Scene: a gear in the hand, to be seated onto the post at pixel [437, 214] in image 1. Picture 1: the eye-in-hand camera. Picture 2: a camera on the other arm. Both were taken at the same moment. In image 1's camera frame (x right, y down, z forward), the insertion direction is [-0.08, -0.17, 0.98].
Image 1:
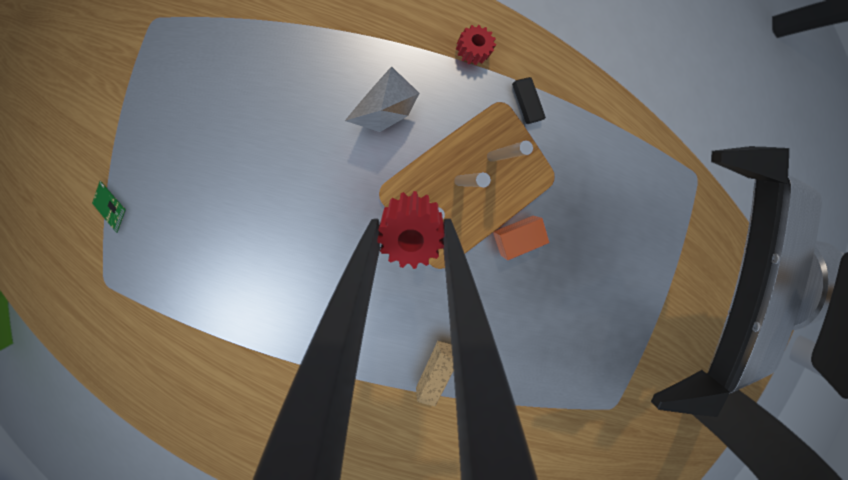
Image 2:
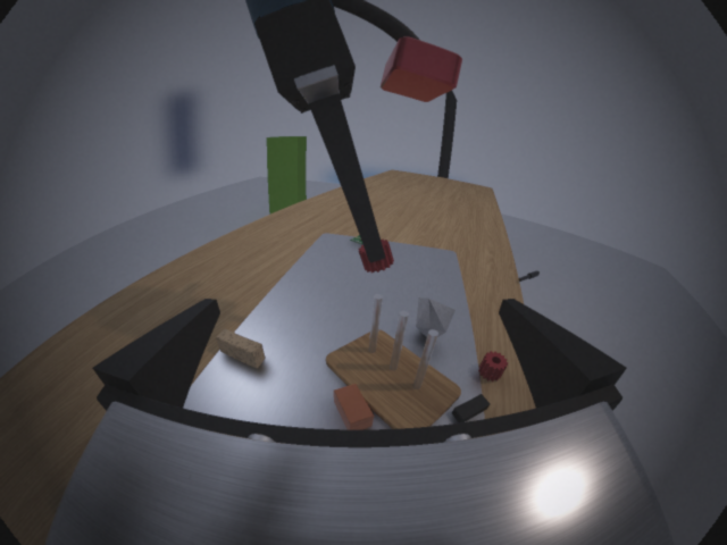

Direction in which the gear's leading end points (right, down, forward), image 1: [0.00, -0.50, 0.86]
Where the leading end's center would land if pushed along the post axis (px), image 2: (377, 287)
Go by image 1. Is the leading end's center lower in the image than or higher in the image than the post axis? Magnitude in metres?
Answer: 0.000 m
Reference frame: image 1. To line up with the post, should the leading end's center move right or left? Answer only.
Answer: Right
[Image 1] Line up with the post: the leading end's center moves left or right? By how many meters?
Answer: Right, 0.012 m
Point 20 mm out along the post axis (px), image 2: (380, 273)
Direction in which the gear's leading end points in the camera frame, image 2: [0.30, 0.86, 0.42]
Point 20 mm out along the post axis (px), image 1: (443, 219)
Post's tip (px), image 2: (378, 296)
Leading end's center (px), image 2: (379, 265)
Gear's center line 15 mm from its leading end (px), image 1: (411, 238)
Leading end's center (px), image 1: (412, 219)
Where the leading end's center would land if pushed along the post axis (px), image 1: (410, 214)
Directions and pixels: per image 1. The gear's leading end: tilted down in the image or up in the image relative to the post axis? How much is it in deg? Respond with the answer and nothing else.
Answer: Up, 20°
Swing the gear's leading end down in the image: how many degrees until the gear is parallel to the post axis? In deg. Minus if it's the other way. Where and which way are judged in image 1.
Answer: 20
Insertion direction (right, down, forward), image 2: [-0.05, 0.87, 0.49]
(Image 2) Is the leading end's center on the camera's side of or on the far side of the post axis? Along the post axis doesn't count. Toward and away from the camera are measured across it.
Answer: Far side
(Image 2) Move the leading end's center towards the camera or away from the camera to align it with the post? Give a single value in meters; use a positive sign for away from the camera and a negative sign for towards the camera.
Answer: -0.012
